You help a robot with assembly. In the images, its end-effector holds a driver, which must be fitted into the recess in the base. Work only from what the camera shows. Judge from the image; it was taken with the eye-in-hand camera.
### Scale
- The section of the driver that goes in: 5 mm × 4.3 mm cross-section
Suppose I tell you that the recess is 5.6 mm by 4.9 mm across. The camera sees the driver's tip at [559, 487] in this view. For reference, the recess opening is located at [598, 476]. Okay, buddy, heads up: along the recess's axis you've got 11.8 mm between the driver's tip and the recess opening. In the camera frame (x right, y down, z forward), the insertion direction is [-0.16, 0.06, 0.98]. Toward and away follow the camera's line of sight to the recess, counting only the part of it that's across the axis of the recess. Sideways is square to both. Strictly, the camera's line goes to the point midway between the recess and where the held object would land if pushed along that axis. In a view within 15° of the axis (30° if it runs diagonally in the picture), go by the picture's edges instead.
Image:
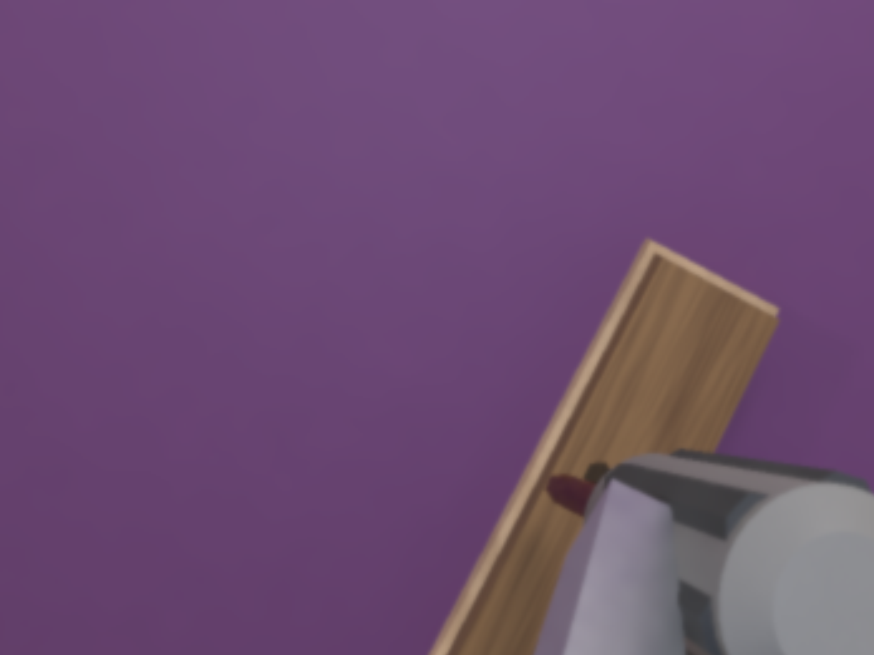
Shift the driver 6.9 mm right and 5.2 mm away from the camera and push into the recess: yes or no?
No. Swing the driver's rear end 6 deg left and 10 deg away from the camera, pivoting on its tip. Then make that move, and guide it straight in.

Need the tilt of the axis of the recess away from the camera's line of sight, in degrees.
17 deg

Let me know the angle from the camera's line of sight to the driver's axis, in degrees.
9 deg

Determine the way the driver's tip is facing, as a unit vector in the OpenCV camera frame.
[-0.18, 0.27, 0.95]

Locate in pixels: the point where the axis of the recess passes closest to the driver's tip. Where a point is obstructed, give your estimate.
[608, 495]

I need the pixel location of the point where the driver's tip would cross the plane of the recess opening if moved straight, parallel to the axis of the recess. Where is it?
[551, 469]
